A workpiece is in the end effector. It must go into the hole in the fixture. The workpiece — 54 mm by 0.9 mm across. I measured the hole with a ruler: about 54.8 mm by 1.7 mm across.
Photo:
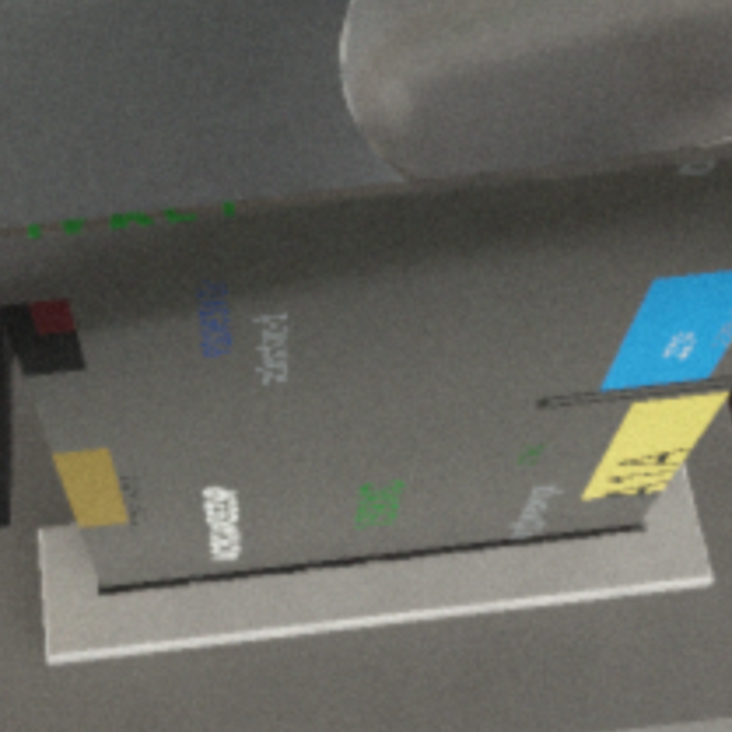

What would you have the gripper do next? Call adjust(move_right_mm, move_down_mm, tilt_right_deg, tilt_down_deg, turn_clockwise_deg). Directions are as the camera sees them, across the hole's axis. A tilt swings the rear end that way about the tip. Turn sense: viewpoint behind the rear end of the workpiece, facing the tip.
adjust(0.1, 0.1, 0, 0, 0)
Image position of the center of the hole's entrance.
(370, 553)
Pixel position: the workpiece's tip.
(370, 551)
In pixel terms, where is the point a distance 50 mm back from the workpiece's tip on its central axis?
(401, 387)
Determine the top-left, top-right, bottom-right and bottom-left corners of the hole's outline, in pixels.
(103, 576), (634, 513), (638, 530), (105, 593)
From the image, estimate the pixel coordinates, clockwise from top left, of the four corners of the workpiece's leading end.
(114, 576), (623, 516), (625, 526), (115, 586)
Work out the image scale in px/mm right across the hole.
10.0
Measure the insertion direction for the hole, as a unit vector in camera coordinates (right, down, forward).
[0.05, 0.51, 0.86]
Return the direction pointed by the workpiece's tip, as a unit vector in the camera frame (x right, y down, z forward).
[0.04, 0.51, 0.86]
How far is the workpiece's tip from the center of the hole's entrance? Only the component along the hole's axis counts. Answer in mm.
Can't tell exactly when looking along the axis: about 0 to 7 mm. A side view would settle it.
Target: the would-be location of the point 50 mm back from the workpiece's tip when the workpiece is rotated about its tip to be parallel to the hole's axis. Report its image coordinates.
(398, 388)
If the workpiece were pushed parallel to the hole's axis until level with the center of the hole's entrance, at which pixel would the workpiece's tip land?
(370, 552)
